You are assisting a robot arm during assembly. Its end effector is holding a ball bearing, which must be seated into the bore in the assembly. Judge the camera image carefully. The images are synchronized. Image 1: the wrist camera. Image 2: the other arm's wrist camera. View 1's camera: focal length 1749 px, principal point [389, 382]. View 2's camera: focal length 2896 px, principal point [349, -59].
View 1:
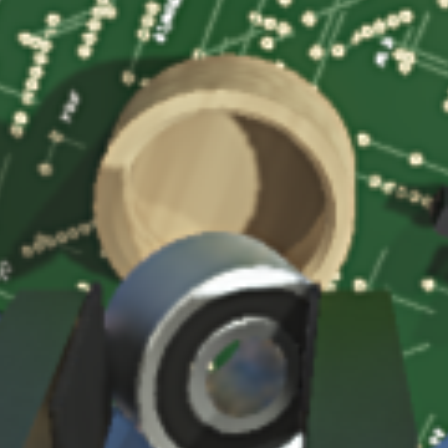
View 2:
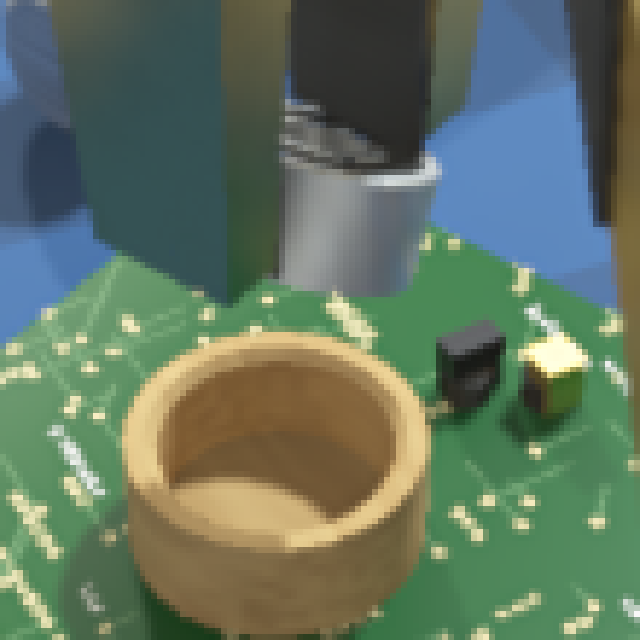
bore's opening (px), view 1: [224, 213]
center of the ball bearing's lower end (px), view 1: [203, 336]
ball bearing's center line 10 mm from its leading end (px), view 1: [244, 375]
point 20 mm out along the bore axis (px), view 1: [207, 295]
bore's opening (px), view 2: [275, 436]
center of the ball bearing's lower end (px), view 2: [292, 250]
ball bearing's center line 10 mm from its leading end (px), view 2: [320, 143]
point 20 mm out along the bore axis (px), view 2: [273, 275]
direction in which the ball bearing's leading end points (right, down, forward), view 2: [-0.25, 0.95, 0.17]
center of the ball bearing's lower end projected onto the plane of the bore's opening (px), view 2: [294, 447]
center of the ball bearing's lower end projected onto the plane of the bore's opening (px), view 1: [223, 233]
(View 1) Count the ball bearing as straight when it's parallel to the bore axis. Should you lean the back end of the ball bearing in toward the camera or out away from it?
away
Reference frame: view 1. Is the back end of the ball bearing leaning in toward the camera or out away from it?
toward
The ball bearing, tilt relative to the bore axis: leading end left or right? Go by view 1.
left
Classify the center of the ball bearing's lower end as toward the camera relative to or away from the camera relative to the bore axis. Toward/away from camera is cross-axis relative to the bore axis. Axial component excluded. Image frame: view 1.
away
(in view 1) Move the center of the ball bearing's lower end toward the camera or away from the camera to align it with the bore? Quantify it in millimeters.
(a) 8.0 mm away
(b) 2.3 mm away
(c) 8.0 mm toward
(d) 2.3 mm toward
d
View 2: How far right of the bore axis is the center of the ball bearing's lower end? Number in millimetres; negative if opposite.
1.8
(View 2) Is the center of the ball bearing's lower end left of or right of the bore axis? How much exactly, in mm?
right, 1.8 mm
